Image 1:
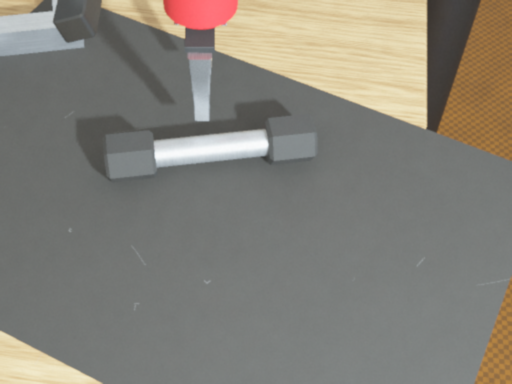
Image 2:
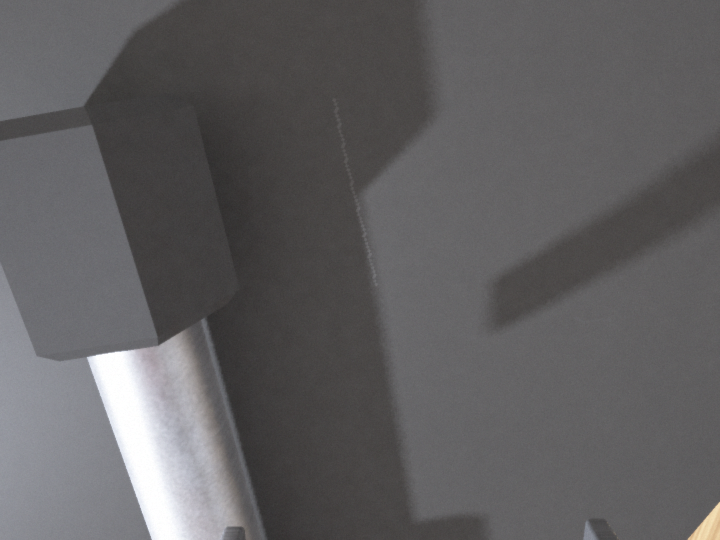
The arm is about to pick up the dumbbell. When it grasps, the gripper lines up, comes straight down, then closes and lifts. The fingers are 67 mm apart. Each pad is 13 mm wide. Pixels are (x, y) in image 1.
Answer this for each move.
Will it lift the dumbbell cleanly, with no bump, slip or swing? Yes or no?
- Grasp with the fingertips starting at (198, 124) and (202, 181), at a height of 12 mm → Yes
